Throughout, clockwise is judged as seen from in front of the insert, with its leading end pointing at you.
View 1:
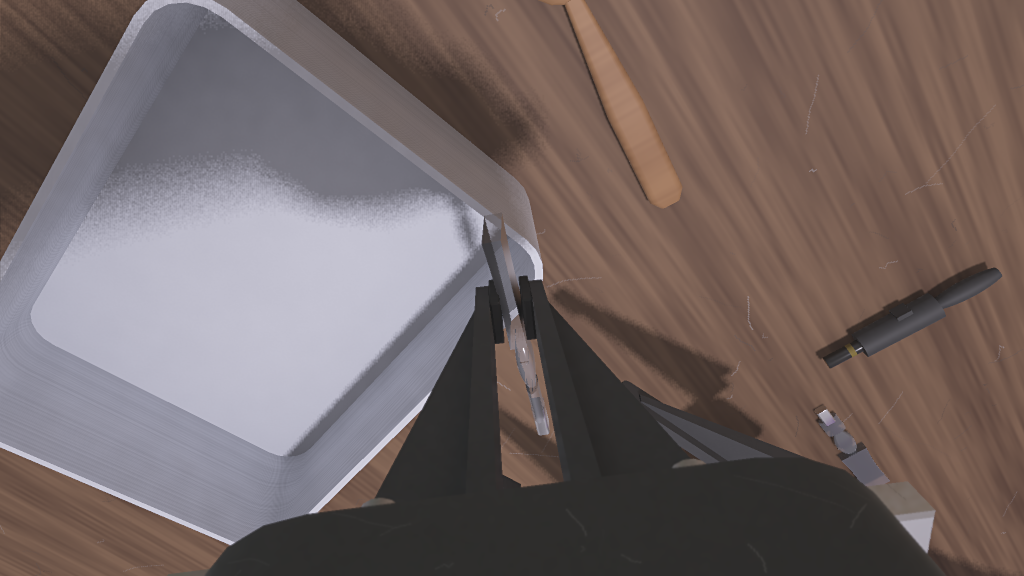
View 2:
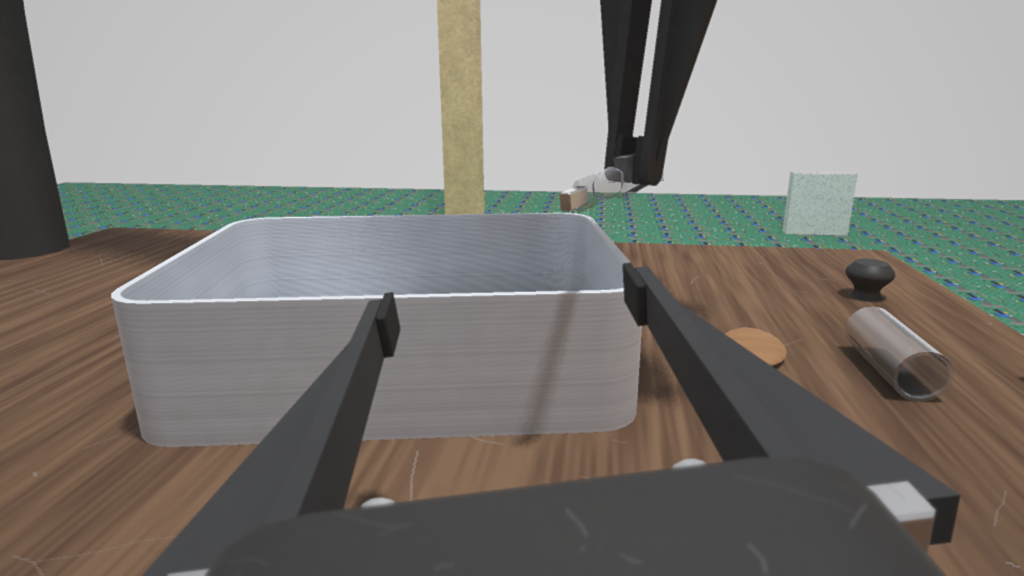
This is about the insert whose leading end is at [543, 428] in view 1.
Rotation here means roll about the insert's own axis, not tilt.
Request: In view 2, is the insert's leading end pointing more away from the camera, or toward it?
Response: Toward
